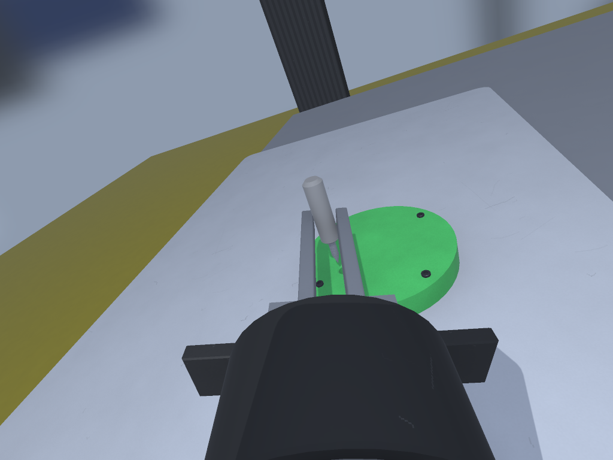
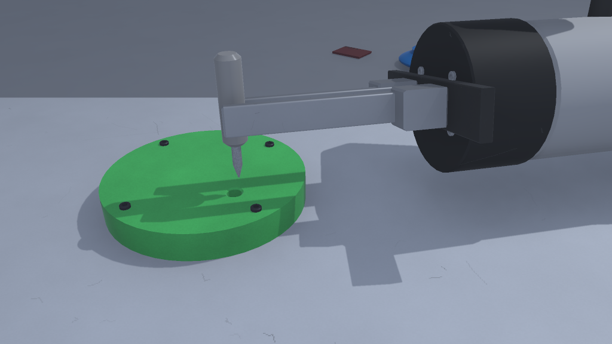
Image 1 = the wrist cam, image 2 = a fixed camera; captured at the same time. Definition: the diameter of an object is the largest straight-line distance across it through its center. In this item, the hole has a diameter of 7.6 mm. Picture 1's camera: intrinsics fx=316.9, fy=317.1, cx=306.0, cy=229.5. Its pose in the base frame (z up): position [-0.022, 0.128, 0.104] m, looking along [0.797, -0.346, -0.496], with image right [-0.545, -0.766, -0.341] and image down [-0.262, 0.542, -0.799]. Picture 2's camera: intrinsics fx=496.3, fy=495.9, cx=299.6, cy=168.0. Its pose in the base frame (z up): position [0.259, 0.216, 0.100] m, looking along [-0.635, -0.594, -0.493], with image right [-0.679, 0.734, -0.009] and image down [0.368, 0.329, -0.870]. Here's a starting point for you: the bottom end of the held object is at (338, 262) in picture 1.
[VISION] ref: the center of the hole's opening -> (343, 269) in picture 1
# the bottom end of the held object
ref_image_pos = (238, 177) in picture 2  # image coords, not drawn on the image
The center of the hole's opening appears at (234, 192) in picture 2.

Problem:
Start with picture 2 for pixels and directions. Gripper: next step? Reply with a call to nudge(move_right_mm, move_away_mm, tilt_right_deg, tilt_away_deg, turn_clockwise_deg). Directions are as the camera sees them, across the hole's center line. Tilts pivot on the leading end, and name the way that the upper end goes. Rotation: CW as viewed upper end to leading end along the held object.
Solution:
nudge(-3.0, 1.5, 1, -3, 0)
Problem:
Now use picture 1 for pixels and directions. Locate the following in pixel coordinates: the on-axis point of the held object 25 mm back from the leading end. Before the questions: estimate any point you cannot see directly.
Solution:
(328, 231)
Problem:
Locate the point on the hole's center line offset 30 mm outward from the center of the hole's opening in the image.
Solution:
(330, 234)
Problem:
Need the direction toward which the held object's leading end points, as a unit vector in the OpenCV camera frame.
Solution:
[0.30, 0.82, 0.49]
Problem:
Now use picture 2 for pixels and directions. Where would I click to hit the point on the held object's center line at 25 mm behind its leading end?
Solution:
(234, 129)
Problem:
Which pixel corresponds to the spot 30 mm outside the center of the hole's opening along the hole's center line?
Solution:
(229, 138)
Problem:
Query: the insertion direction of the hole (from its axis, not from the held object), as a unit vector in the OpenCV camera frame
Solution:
[0.01, 0.87, 0.49]
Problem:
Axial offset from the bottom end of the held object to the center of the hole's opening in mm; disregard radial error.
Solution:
9 mm
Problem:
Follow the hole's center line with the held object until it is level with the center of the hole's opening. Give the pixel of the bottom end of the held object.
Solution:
(240, 193)
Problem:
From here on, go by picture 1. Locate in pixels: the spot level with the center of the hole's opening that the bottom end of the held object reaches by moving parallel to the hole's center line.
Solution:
(342, 272)
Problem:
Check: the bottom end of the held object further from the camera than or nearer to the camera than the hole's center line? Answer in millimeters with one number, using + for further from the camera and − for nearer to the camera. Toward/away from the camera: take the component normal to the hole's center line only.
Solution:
-3
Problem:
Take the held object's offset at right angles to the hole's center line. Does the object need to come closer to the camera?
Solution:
No.
